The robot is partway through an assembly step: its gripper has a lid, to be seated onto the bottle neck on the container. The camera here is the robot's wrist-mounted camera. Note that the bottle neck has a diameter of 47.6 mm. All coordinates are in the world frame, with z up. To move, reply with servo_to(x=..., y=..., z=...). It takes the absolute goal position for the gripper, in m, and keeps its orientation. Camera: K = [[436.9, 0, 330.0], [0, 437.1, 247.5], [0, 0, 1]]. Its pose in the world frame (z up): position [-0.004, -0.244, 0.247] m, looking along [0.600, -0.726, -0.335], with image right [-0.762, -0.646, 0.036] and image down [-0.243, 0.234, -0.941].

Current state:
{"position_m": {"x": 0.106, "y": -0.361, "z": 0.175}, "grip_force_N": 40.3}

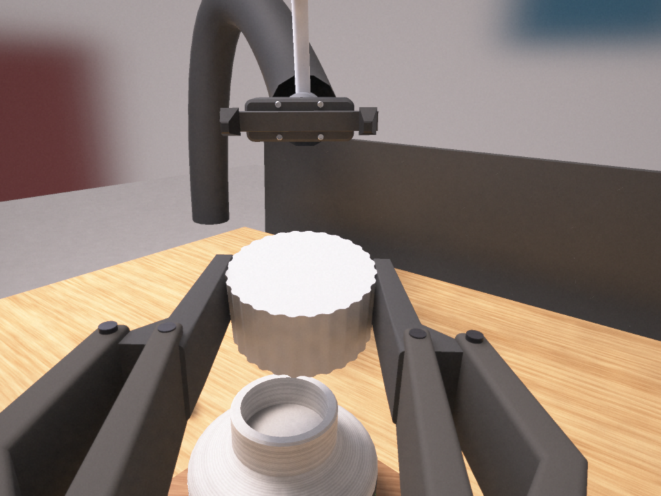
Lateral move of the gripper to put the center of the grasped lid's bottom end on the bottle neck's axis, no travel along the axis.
servo_to(x=0.115, y=-0.359, z=0.175)

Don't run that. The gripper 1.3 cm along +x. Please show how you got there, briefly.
Now at {"x": 0.106, "y": -0.361, "z": 0.175}
Move by {"x": 0.013, "y": 0.000, "z": 0.000}
x: 0.106 + 0.013 = 0.119
y: -0.361 + 0.000 = -0.361
z: 0.175 + 0.000 = 0.175
=> servo_to(x=0.119, y=-0.361, z=0.175)
